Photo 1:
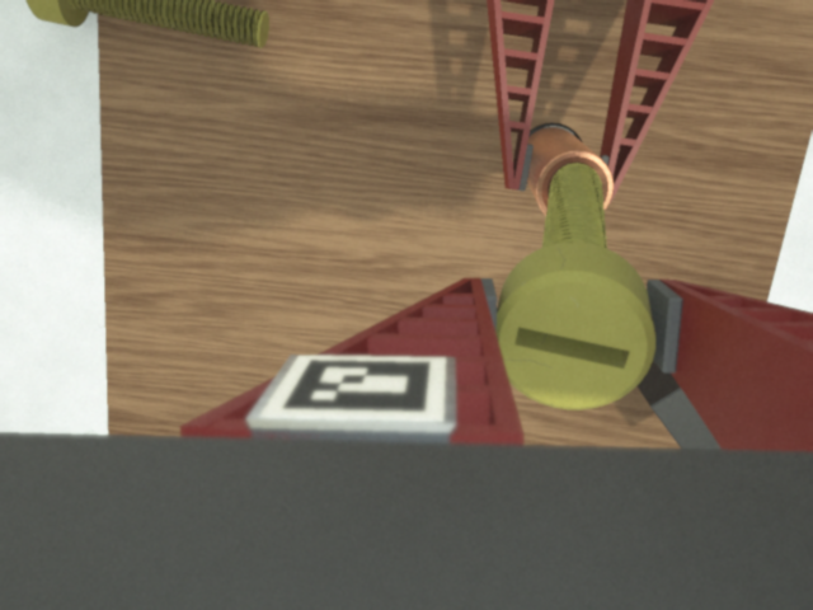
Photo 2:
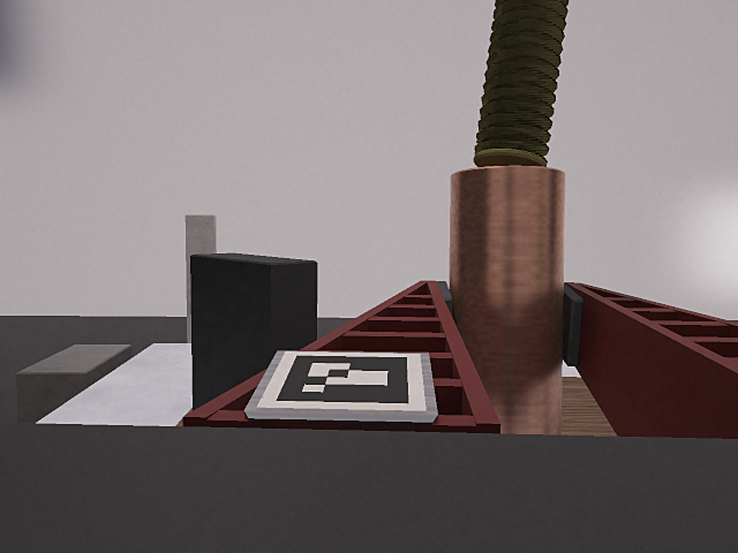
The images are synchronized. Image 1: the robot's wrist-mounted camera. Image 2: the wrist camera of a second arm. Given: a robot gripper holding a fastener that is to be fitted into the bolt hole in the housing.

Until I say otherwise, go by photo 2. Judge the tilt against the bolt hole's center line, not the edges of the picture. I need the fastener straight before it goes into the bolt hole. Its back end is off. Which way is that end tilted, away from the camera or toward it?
Away from the camera.
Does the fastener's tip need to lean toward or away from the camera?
It needs to lean away from the camera.
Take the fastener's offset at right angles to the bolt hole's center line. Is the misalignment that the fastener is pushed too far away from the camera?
No
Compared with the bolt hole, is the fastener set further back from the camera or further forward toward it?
Further forward
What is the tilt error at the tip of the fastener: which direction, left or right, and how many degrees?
Left, 6.6°
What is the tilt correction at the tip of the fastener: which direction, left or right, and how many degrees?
Right, 6.6°
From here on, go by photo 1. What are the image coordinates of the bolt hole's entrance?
[575, 189]
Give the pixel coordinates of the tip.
[575, 187]
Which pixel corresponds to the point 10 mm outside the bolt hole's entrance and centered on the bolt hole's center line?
[580, 196]
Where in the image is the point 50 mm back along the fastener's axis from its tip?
[574, 247]
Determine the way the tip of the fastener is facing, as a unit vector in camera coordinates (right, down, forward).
[0.22, -0.45, 0.87]
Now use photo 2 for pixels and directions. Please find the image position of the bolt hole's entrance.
[506, 174]
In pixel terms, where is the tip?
[509, 166]
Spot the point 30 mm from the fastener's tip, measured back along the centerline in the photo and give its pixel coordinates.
[527, 33]
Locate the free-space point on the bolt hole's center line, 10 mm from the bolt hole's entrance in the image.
[507, 127]
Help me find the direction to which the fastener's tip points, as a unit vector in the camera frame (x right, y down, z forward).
[-0.16, 0.98, -0.10]
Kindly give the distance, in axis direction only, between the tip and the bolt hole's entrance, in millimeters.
1.5 mm
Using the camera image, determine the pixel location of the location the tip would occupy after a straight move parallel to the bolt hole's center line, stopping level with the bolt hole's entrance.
[508, 173]
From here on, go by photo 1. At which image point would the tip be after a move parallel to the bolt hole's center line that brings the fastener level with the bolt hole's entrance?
[575, 186]
